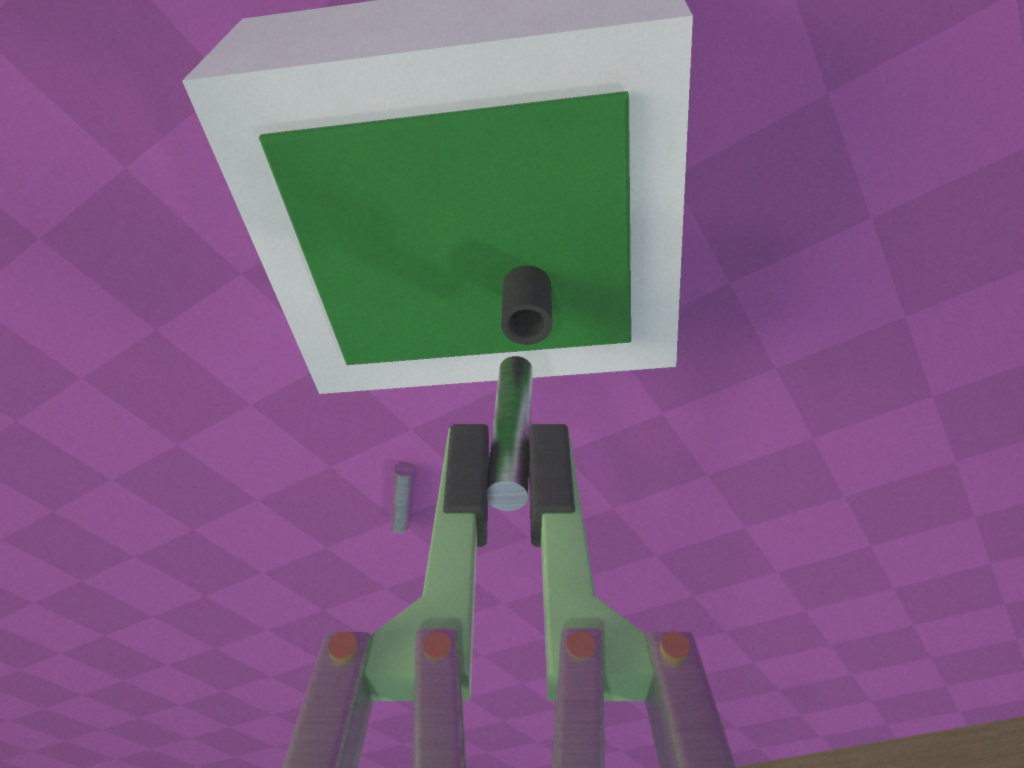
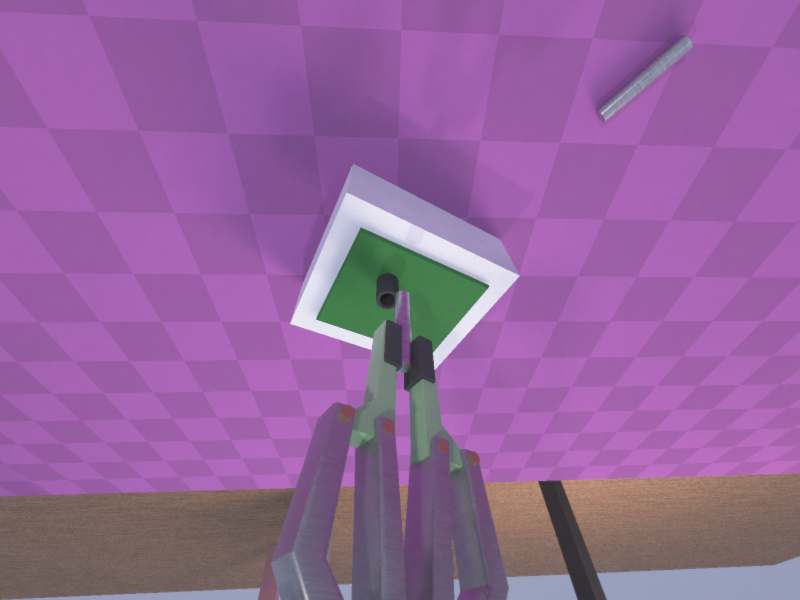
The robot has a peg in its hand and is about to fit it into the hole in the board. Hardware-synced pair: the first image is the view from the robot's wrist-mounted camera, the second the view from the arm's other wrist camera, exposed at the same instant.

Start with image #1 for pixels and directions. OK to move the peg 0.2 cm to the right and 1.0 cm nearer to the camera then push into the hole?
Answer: Not yet. Tilt the peg's back end 6° further from the camera, pivoting on its tip. Then make that move, and slide it straight in.
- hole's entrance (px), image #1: (526, 325)
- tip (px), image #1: (516, 369)
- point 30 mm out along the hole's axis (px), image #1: (525, 411)
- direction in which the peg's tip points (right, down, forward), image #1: [0.05, -0.60, 0.80]
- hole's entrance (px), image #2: (387, 300)
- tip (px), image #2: (402, 296)
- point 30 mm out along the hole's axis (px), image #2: (388, 339)
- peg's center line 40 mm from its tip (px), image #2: (402, 360)
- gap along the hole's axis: 0.6 cm
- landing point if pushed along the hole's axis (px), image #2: (402, 290)
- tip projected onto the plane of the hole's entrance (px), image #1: (516, 355)
